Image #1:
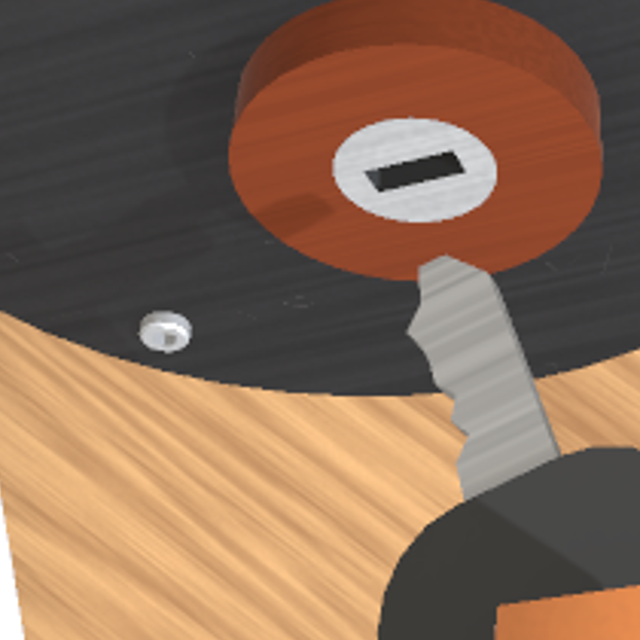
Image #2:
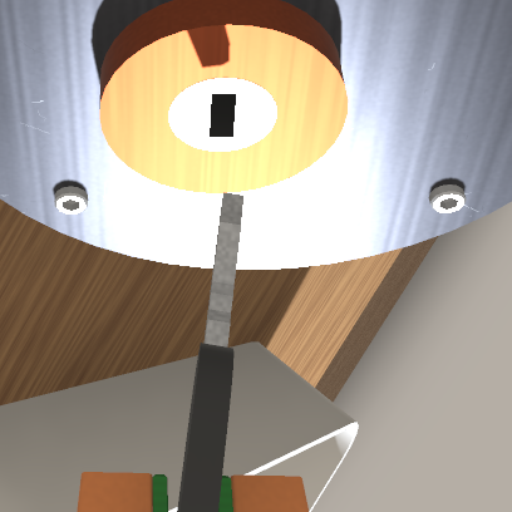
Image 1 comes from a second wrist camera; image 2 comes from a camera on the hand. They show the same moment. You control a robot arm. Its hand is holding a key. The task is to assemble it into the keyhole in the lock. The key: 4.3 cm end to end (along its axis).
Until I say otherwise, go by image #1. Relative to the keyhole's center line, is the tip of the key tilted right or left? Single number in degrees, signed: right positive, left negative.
-19
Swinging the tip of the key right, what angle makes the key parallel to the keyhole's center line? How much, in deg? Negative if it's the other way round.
19
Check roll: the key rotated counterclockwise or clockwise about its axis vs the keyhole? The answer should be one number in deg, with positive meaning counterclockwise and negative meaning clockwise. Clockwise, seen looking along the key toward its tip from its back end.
-1
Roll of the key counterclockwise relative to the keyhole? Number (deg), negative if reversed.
-1
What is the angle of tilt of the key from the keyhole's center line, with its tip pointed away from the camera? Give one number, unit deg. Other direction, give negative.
-2
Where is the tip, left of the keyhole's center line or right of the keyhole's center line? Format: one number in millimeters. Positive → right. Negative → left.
2.2
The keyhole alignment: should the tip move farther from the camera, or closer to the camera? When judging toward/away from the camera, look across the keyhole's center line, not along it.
Farther
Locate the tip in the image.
[437, 268]
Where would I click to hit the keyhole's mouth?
[415, 171]
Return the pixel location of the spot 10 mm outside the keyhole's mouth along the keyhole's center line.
[408, 273]
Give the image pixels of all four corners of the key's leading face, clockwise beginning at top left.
[418, 267], [445, 254], [455, 268], [429, 281]
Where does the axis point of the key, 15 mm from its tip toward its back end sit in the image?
[499, 442]
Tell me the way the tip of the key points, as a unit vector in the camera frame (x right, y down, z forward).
[-0.30, -0.68, 0.67]
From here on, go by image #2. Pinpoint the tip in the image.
[233, 197]
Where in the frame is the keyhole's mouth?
[222, 115]
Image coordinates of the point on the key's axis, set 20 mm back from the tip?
[212, 369]
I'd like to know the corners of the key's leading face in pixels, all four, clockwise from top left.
[223, 192], [244, 195], [242, 202], [222, 199]
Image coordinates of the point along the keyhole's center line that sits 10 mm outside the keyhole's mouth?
[228, 179]
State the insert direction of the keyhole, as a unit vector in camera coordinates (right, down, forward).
[0.03, -0.68, 0.73]
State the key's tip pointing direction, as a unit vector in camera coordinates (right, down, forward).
[0.18, -0.85, 0.49]
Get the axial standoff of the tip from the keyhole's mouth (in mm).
10.5
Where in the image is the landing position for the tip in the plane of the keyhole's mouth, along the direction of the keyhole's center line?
[226, 130]
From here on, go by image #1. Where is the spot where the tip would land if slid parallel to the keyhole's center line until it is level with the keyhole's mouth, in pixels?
[442, 159]
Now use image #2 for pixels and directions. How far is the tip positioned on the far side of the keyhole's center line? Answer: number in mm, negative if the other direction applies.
2.7
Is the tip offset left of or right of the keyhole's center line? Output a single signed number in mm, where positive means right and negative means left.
0.4
